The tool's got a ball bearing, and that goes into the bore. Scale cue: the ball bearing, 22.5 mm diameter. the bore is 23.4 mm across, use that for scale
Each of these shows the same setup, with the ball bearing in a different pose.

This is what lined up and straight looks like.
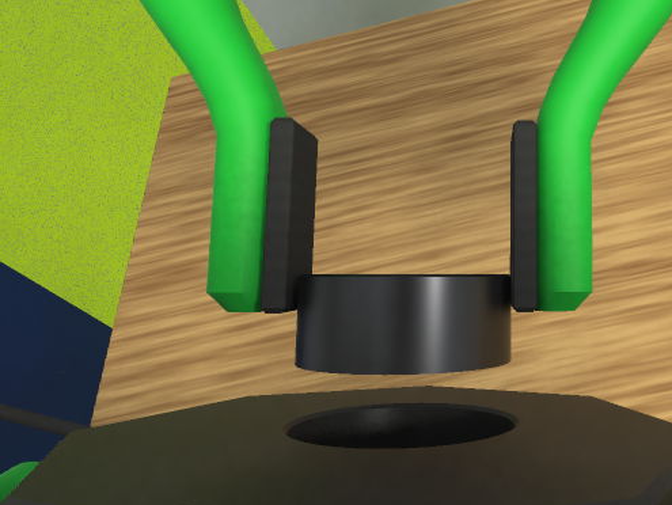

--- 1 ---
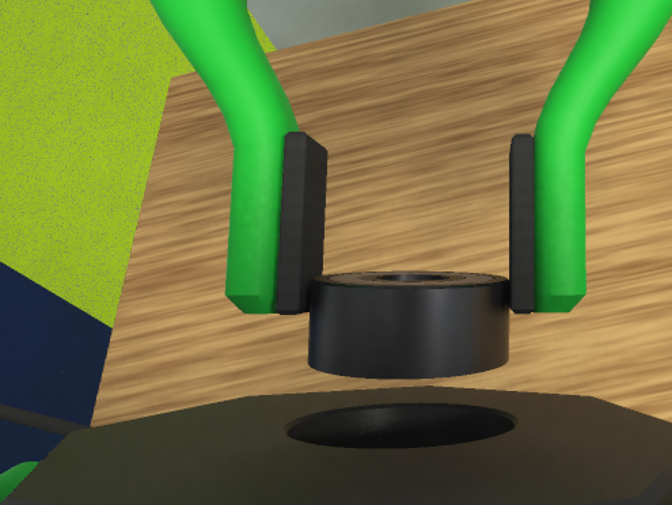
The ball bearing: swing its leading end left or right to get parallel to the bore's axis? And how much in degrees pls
0°
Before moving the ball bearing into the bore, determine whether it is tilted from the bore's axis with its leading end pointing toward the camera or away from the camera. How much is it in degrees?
Away, 4°

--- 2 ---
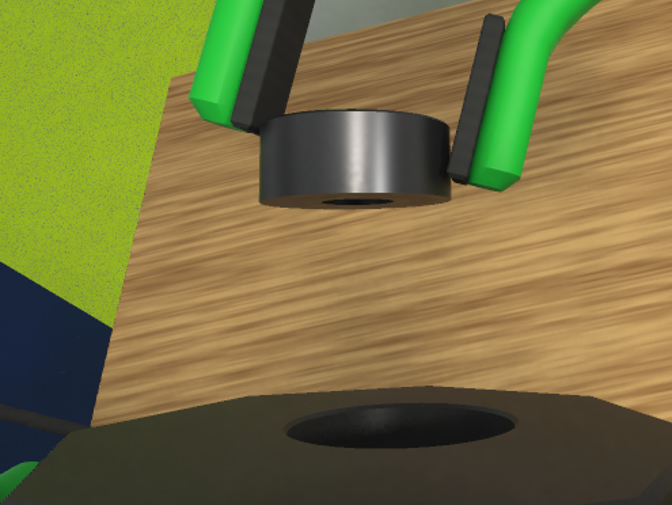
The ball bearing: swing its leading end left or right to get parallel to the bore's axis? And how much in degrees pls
Left, 2°
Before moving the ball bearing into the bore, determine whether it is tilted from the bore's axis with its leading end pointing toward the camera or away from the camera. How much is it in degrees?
0°

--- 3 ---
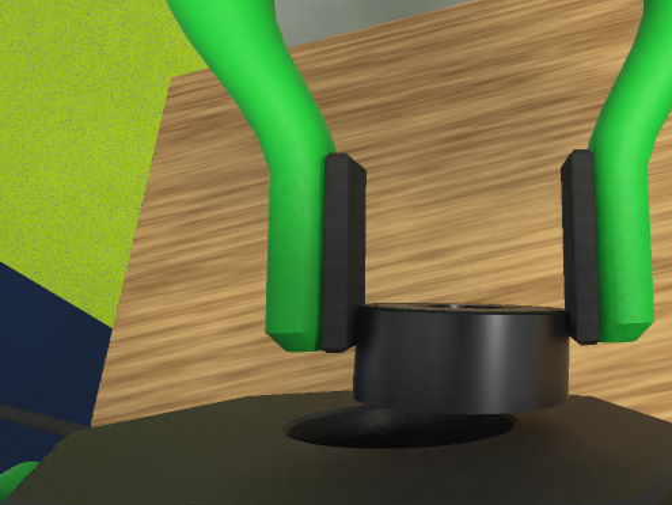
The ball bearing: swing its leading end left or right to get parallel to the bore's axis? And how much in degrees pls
Right, 2°
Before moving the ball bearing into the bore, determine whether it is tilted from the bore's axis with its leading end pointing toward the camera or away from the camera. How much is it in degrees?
0°

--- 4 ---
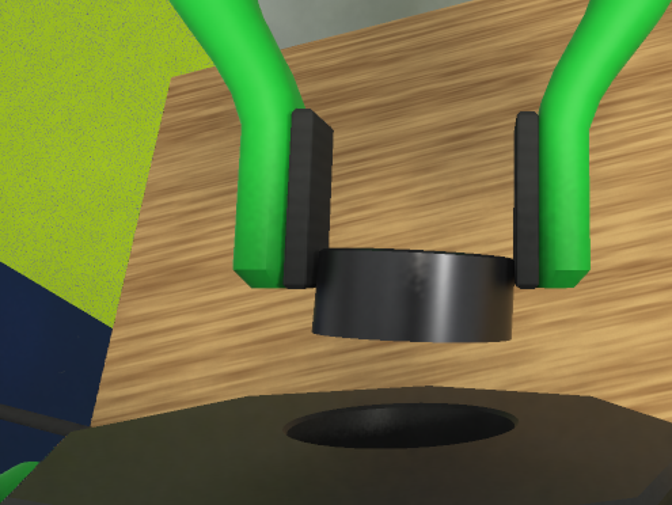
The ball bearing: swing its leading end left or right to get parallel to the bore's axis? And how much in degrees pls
Right, 3°
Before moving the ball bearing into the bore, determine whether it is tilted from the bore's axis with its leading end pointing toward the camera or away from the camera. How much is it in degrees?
Toward, 1°

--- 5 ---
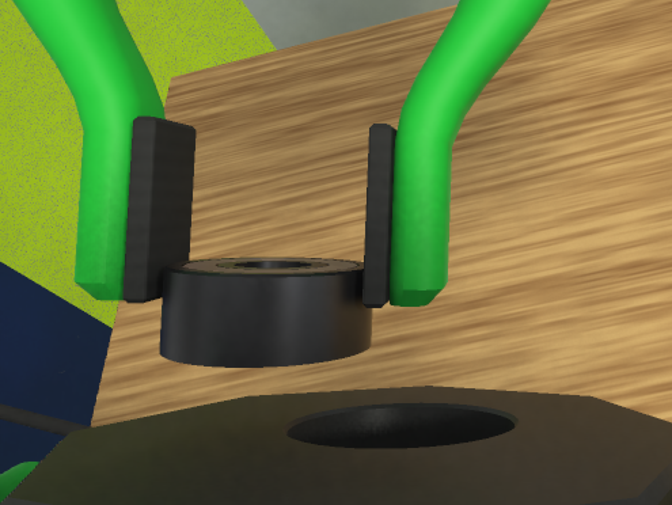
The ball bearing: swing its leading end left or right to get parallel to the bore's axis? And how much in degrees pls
0°
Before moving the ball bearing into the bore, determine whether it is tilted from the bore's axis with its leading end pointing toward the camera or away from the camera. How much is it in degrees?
Away, 6°

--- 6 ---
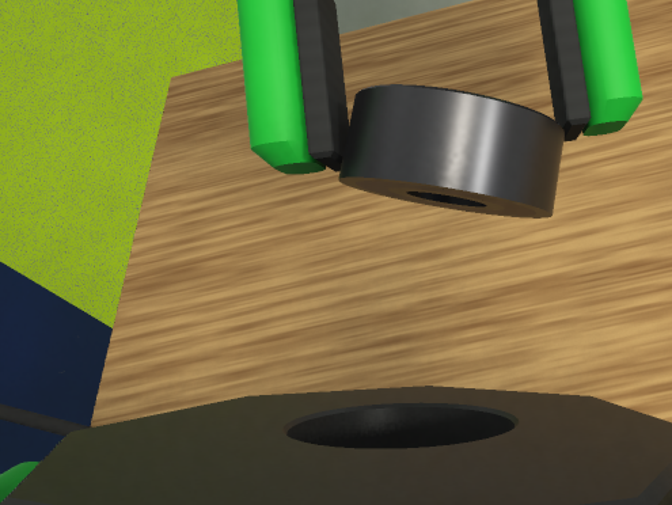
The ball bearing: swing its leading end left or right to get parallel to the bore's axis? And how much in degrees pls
Right, 9°

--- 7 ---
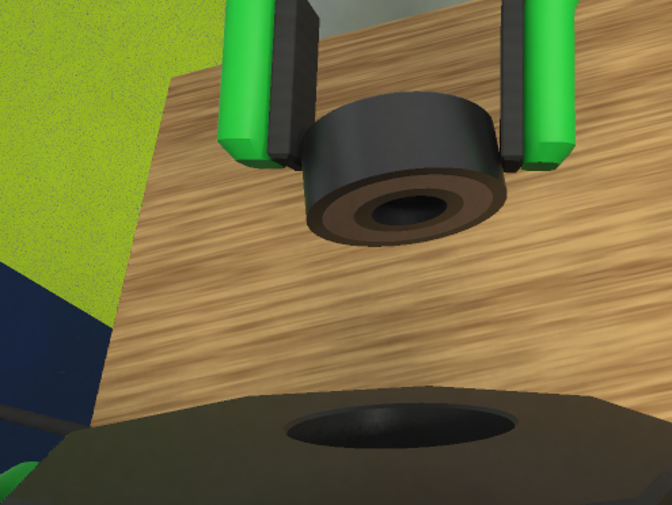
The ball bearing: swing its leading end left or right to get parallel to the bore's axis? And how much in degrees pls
Left, 9°
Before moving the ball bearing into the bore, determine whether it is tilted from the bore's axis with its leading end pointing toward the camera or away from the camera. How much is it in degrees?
Toward, 17°
